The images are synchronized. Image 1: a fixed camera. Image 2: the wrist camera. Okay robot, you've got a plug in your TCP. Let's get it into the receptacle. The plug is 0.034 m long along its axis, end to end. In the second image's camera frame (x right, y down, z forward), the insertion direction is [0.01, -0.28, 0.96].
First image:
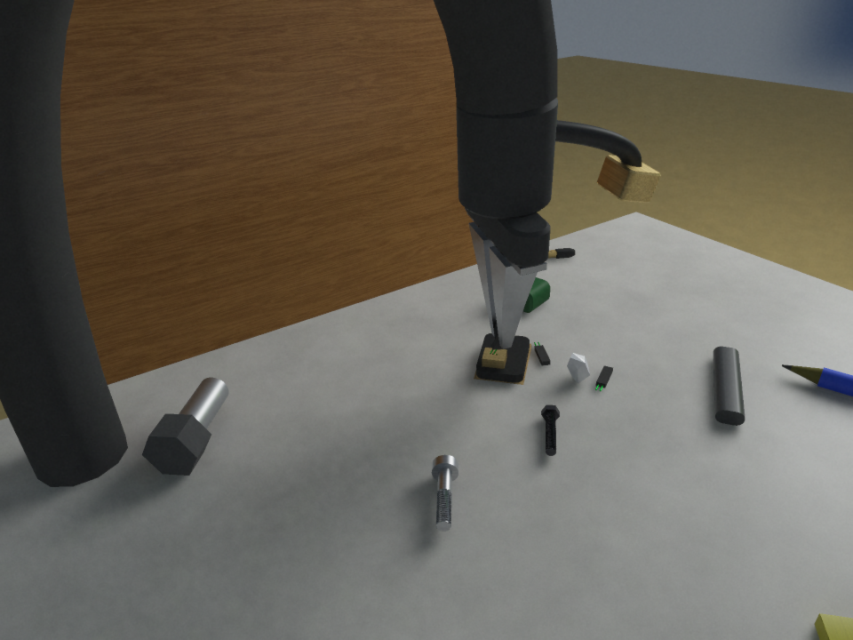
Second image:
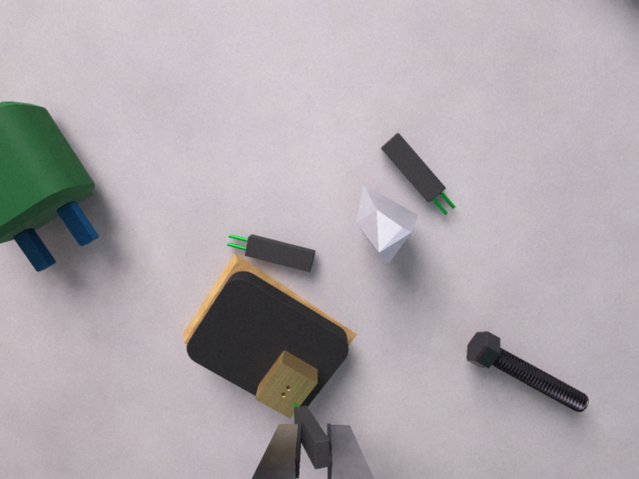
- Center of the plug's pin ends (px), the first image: (492, 353)
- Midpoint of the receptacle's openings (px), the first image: (494, 354)
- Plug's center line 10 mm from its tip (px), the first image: (496, 346)
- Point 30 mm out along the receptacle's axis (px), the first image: (494, 326)
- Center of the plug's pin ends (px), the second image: (294, 408)
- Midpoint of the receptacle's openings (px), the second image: (286, 391)
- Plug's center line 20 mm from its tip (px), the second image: (309, 432)
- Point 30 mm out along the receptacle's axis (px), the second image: (277, 453)
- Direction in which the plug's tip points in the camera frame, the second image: [-0.29, 0.01, 0.96]
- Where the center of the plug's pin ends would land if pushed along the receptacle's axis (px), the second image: (295, 400)
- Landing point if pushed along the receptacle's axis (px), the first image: (492, 357)
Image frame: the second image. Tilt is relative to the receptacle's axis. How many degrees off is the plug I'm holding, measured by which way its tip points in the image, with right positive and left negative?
-15°
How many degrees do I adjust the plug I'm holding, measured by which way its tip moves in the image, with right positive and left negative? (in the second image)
15°
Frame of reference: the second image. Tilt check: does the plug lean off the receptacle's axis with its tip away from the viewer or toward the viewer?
Away
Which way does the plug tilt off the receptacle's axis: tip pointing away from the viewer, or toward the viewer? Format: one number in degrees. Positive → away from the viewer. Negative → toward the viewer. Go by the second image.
19
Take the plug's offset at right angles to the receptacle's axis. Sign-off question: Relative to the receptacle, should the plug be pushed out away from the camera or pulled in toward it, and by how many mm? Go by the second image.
In toward the camera, 3.4 mm
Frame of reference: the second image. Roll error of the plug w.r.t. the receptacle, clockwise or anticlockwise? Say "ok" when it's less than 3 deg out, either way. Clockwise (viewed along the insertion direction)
Anticlockwise
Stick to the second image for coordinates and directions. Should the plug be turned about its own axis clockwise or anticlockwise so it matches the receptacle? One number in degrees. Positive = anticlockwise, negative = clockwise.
-33
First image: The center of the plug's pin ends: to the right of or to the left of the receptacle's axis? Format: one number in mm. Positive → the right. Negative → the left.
-2.0
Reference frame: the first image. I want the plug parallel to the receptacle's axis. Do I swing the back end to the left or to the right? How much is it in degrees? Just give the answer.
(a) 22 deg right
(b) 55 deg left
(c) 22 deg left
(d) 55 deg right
c
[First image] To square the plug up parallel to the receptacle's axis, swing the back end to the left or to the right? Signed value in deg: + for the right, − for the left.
-22
